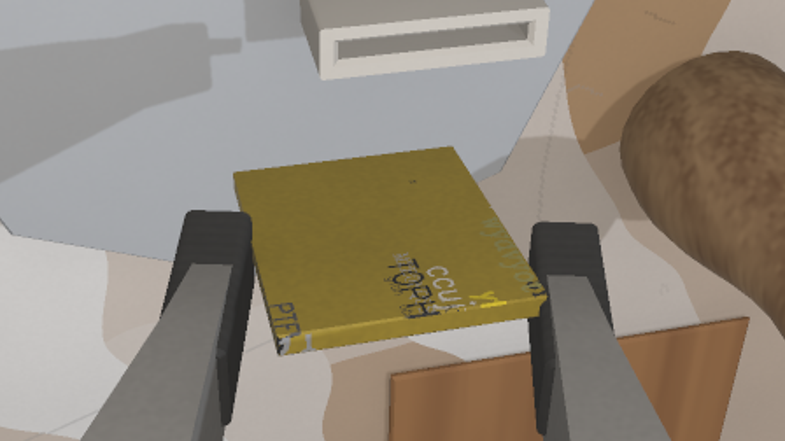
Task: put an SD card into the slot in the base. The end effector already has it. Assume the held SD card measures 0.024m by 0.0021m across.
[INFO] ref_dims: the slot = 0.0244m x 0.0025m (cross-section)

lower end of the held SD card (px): (344, 166)
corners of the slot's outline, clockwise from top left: (339, 44), (530, 25), (528, 42), (339, 62)
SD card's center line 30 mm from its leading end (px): (410, 313)
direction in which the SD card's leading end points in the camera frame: [-0.25, -0.40, 0.88]
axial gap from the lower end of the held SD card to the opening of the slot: 21.3 mm
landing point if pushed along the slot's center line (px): (309, 63)
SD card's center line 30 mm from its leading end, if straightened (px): (411, 363)
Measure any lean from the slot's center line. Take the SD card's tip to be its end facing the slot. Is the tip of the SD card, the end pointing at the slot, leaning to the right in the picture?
No
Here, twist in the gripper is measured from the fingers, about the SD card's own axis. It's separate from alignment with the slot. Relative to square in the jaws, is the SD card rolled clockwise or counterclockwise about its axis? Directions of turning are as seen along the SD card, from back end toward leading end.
counterclockwise
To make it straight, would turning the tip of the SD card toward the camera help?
Yes
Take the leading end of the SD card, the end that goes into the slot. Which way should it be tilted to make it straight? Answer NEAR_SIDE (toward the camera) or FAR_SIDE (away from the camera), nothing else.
NEAR_SIDE
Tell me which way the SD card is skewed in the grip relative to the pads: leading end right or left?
left
